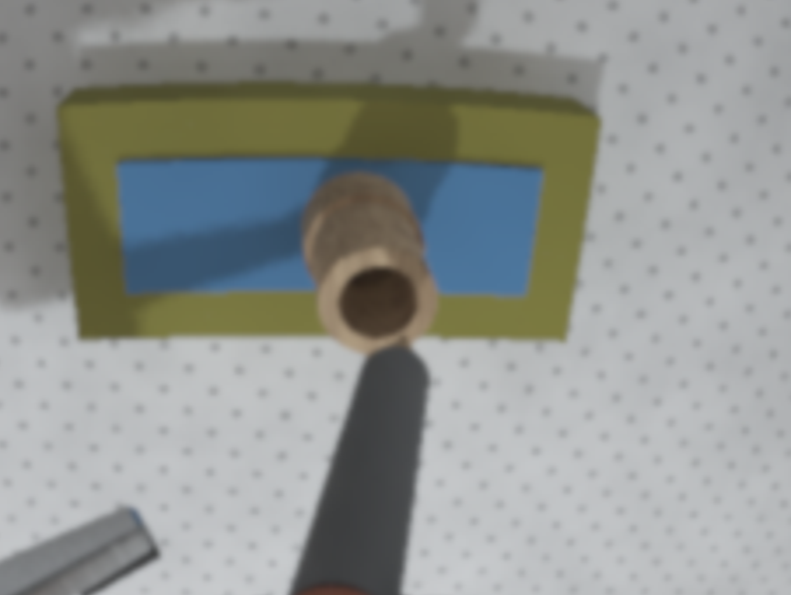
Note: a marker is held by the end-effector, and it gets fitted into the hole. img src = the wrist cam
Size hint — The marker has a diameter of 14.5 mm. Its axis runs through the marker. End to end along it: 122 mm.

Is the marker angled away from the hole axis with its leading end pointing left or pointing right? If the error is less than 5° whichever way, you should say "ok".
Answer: Right

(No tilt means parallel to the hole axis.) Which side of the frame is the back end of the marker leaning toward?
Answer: Left
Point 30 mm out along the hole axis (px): x=394, y=362

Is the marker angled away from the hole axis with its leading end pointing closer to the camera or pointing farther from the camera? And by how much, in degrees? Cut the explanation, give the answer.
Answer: Farther, 10°

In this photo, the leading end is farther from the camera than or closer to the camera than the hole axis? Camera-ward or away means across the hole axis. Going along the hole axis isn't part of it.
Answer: Farther

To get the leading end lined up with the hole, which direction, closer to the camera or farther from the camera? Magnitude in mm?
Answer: Closer, 5.1 mm
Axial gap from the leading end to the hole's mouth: 11.2 mm
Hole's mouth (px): x=378, y=303
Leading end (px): x=403, y=338
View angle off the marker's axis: 19°
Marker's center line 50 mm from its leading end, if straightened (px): x=438, y=461
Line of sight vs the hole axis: 25°
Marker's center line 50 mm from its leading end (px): x=383, y=429
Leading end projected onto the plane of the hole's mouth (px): x=397, y=317
